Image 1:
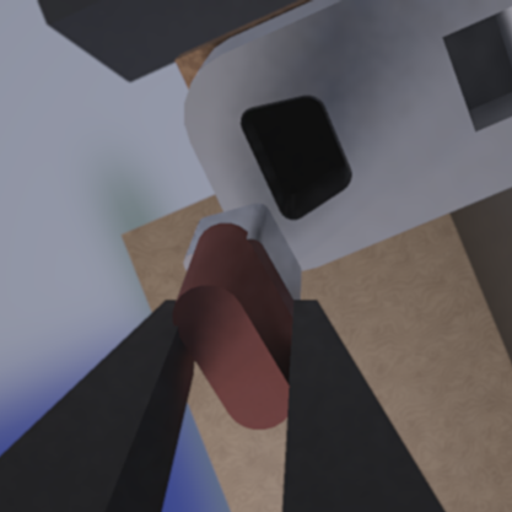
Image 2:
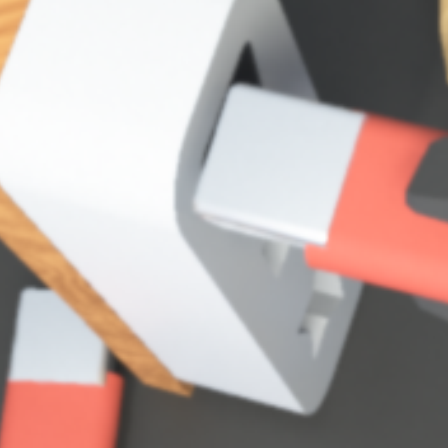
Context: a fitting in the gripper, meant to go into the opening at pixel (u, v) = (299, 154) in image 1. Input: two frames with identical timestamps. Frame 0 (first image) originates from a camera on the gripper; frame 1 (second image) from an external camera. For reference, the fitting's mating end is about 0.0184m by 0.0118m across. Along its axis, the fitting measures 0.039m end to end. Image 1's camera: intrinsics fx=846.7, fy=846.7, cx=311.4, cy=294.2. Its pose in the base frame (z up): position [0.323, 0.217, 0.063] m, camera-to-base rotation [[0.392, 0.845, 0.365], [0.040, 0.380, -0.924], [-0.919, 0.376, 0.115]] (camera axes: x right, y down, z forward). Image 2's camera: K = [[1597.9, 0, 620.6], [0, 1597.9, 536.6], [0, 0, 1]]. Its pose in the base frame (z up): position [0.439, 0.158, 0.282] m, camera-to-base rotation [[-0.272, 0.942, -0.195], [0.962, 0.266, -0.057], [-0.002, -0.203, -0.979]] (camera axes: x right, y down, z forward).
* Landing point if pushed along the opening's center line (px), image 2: x=185, y=151
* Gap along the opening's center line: 6 mm
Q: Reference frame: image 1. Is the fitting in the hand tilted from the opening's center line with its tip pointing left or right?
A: Right
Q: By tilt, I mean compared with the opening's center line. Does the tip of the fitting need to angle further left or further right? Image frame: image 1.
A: Further left
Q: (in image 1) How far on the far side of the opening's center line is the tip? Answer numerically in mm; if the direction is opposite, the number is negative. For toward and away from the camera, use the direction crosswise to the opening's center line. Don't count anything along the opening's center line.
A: 15
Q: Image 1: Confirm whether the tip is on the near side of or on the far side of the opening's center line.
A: Far side
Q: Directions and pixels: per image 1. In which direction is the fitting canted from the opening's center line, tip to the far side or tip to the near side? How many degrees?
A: Near side, 1 deg
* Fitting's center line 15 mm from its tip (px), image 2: x=332, y=188
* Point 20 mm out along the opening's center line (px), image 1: x=303, y=186
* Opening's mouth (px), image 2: x=235, y=123
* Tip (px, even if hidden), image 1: x=253, y=251
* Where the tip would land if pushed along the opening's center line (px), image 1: x=254, y=241
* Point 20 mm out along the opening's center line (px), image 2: x=369, y=159
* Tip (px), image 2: x=225, y=161
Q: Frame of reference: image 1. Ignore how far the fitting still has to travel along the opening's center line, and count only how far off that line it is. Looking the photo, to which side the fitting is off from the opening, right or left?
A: Left
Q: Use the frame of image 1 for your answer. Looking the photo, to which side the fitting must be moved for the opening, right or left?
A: Right
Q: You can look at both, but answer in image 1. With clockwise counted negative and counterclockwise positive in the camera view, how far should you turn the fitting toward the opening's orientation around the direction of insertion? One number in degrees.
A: -4°
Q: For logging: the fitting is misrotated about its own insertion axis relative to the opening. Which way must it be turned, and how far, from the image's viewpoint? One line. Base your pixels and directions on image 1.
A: clockwise 4 degrees
